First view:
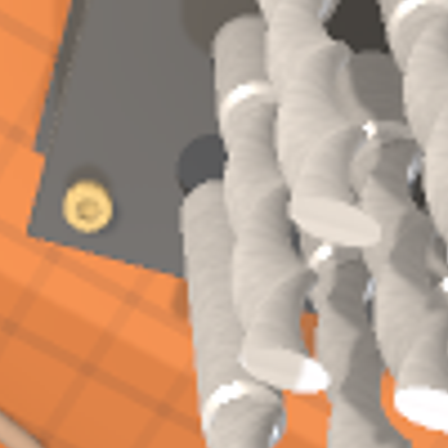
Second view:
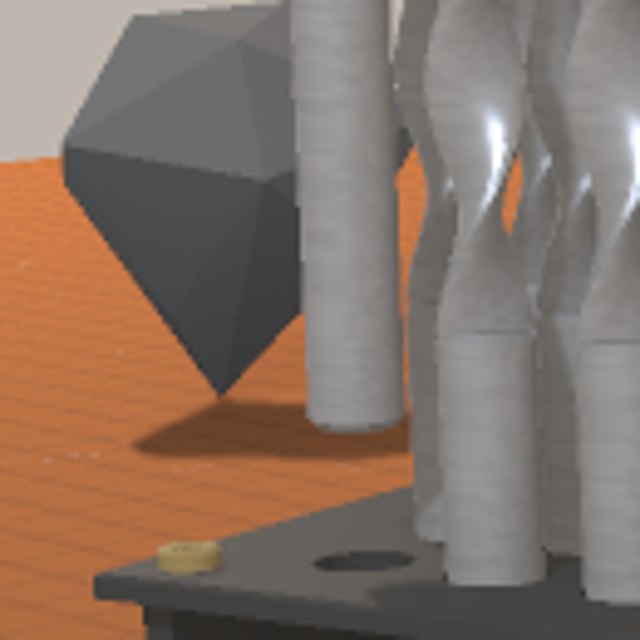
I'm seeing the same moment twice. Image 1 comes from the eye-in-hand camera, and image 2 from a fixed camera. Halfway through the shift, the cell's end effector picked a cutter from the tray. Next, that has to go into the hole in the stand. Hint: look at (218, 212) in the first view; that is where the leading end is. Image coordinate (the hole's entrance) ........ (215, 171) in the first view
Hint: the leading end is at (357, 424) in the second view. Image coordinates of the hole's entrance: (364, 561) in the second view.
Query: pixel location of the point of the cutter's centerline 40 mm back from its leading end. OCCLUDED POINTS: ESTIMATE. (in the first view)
(242, 408)
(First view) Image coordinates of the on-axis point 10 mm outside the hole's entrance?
(217, 208)
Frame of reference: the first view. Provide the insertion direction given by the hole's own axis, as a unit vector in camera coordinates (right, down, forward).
[-0.06, -0.61, 0.79]
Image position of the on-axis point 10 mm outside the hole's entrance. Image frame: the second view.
(358, 436)
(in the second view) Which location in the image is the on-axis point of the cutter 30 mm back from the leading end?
(341, 41)
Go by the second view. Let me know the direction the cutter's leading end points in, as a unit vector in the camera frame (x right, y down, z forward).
[0.03, 0.97, 0.25]
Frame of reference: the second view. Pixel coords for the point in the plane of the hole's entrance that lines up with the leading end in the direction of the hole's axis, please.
(364, 561)
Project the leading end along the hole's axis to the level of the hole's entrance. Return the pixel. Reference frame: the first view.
(215, 170)
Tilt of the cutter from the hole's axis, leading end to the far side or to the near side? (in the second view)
Far side
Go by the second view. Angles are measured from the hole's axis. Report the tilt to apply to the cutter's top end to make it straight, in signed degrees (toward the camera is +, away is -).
-3°
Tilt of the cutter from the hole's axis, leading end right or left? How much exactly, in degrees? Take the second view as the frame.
Left, 1 degree
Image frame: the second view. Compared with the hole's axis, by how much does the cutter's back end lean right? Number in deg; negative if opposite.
+1
